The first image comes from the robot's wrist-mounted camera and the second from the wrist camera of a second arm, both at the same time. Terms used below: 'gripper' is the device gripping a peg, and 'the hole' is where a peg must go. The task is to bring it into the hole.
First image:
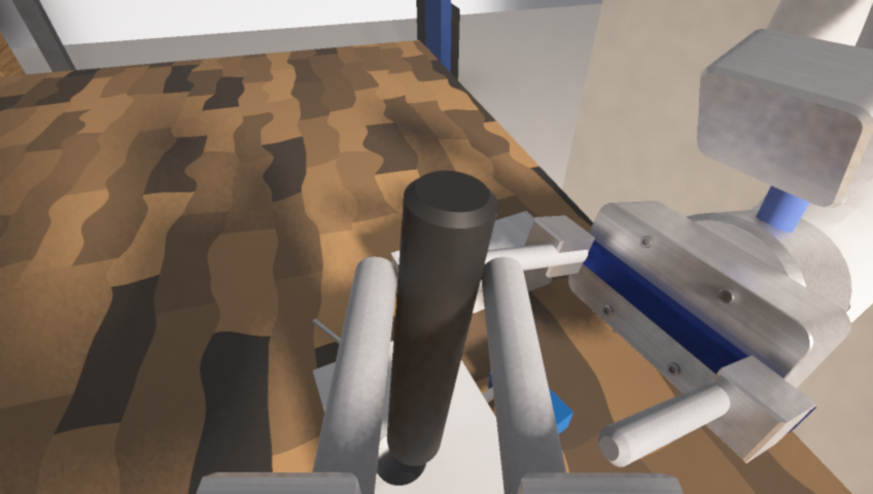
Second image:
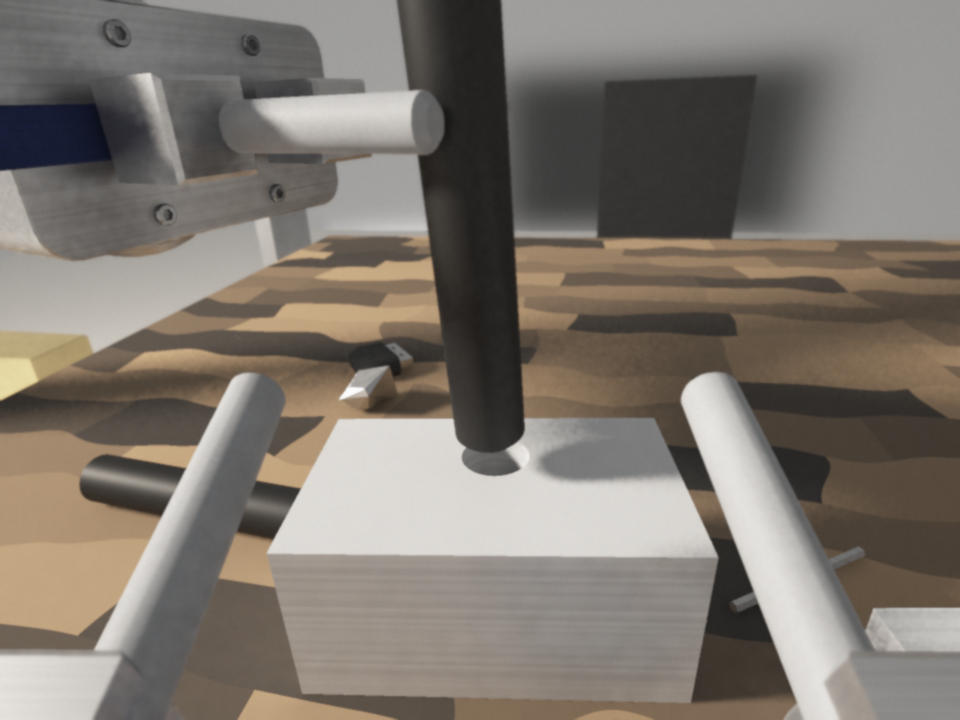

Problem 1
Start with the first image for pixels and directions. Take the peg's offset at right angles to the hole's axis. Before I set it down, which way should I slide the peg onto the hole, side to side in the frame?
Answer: Left
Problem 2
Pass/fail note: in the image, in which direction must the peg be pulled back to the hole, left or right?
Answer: Left
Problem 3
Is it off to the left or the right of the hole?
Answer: right
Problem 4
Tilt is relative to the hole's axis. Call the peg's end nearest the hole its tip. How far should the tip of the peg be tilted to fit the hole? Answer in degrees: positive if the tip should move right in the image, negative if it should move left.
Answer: +6.4°
